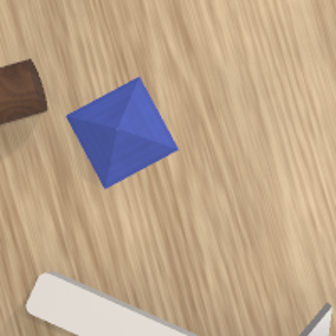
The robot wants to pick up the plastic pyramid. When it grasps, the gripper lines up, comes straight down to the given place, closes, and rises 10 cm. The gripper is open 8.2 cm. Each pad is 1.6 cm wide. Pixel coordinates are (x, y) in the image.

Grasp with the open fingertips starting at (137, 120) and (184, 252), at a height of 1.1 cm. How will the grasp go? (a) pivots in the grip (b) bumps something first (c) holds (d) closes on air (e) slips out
b
